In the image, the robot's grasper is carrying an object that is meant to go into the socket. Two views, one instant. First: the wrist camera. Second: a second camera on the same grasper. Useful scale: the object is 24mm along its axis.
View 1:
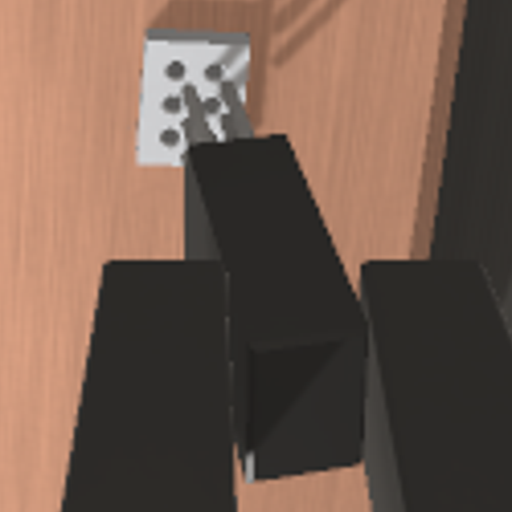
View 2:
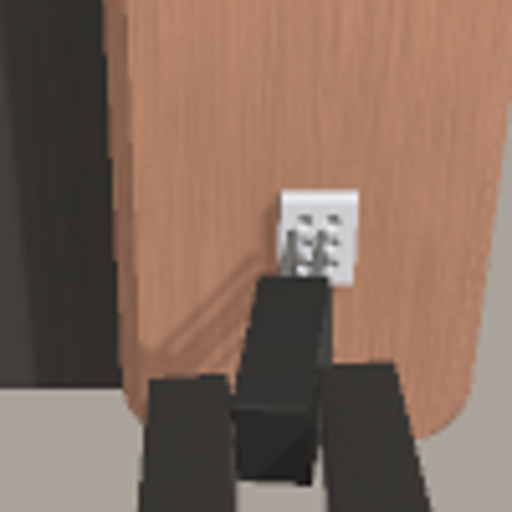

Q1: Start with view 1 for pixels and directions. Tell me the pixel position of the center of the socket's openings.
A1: (192, 105)

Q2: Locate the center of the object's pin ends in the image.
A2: (207, 121)

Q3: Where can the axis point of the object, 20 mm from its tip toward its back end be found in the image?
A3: (287, 349)

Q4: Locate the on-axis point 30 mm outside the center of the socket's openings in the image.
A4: (220, 476)

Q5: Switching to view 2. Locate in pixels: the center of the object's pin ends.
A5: (308, 256)

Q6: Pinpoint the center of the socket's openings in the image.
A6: (317, 243)

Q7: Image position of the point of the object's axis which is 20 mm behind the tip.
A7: (278, 412)

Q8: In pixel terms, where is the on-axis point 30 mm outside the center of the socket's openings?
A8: (332, 493)

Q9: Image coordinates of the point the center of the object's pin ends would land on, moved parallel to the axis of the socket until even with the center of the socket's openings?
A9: (307, 243)

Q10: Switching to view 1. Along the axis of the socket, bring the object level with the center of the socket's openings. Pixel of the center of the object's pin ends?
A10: (206, 106)

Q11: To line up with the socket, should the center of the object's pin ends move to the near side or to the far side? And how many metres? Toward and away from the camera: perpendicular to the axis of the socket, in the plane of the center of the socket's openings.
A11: Near side, 0.0001 m

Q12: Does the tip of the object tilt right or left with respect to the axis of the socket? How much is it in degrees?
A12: Left, 8.8°

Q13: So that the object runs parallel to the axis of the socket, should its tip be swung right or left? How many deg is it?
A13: Right, 8.8°

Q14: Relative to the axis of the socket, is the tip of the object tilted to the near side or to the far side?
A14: Near side

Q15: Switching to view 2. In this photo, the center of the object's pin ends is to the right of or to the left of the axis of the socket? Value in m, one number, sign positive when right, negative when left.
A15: -0.0009
